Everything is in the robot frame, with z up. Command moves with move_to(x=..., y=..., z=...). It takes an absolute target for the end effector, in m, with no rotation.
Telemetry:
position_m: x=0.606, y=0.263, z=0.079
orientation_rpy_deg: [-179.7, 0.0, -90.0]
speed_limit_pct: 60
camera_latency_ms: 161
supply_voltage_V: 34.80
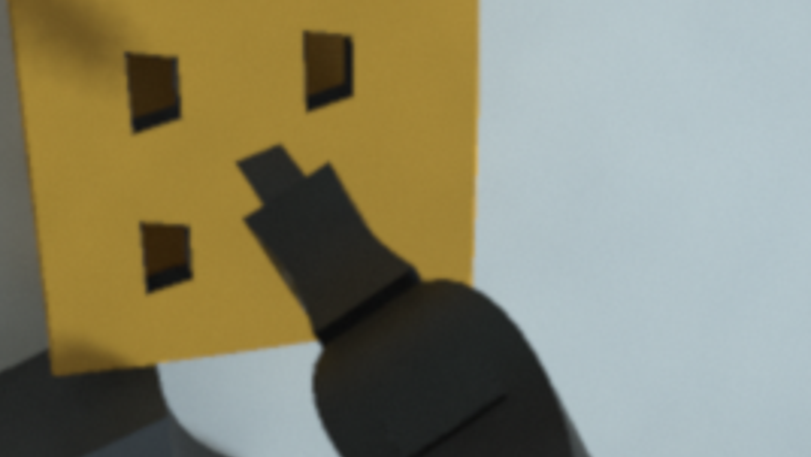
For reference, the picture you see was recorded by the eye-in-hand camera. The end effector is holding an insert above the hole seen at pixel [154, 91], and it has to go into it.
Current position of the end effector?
x=0.606, y=0.263, z=0.079

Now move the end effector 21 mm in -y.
move_to(x=0.606, y=0.242, z=0.079)
